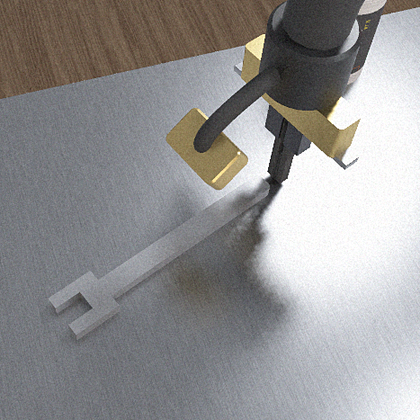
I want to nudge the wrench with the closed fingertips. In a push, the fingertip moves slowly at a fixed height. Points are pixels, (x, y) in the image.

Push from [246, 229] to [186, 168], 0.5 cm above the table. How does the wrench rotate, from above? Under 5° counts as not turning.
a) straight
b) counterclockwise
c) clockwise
b
